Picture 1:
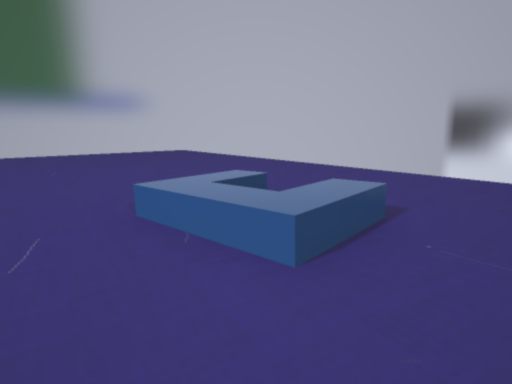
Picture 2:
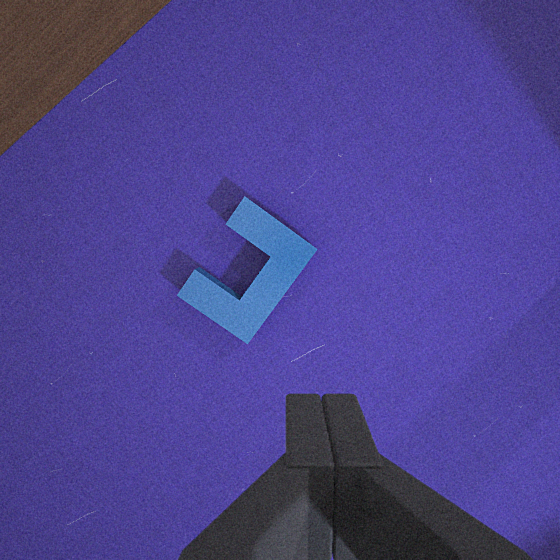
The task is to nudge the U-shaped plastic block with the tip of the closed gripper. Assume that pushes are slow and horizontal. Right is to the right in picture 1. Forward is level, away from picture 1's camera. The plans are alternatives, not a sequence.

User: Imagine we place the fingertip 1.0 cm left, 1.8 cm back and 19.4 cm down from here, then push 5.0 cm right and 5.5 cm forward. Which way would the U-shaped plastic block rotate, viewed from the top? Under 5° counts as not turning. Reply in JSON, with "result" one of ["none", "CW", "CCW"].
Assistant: {"result": "CCW"}

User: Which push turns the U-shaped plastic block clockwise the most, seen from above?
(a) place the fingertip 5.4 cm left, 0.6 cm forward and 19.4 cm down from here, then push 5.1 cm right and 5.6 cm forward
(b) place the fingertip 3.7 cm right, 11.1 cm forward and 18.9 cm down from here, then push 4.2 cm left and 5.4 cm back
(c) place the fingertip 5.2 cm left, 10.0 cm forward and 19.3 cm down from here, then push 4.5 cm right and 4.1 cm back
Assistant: (a)

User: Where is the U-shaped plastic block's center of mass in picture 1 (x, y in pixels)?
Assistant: (246, 202)

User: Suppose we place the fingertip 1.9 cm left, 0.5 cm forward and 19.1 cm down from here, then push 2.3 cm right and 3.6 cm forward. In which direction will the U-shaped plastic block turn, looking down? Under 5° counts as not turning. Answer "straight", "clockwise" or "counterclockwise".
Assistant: clockwise

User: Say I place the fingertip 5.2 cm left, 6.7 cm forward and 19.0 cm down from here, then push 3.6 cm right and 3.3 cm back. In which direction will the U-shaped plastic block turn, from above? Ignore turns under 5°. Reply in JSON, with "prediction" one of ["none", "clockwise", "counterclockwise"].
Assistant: {"prediction": "counterclockwise"}

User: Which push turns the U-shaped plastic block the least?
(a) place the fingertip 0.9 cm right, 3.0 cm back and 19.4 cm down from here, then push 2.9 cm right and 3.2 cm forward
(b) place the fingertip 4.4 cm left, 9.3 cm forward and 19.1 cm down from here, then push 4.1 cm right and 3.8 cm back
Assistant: (b)

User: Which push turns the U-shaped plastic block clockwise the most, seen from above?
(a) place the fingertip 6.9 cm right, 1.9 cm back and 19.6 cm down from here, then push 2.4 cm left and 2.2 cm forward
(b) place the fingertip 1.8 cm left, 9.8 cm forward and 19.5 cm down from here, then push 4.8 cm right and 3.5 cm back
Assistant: (b)

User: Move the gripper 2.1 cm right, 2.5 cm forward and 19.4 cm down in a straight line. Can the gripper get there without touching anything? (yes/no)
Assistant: no

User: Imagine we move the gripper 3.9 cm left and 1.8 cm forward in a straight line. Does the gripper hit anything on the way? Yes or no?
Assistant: No

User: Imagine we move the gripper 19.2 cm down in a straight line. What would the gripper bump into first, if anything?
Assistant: The U-shaped plastic block

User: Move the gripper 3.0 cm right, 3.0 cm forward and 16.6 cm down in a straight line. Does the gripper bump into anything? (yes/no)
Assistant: no
